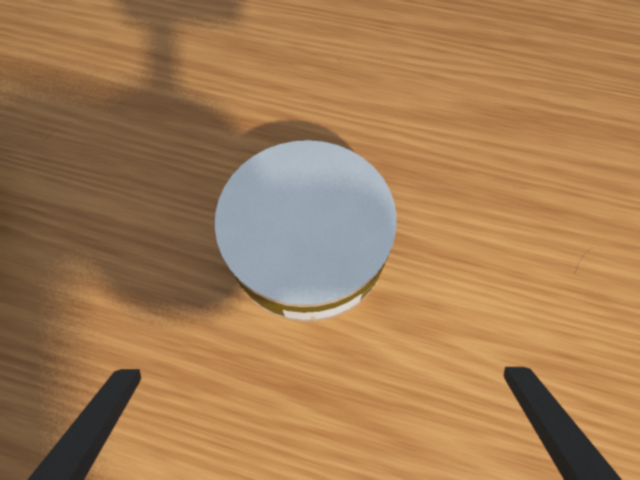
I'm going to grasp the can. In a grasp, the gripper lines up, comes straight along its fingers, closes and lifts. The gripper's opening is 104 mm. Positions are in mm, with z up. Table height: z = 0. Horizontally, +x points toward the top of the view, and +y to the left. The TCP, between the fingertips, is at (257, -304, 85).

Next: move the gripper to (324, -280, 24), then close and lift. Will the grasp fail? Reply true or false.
true

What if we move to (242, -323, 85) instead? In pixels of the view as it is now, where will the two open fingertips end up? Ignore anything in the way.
(203, 430) and (586, 428)

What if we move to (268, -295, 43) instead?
(165, 353) and (431, 351)

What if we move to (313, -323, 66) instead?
(235, 224) and (508, 222)

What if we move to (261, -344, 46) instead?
(291, 371) and (568, 369)
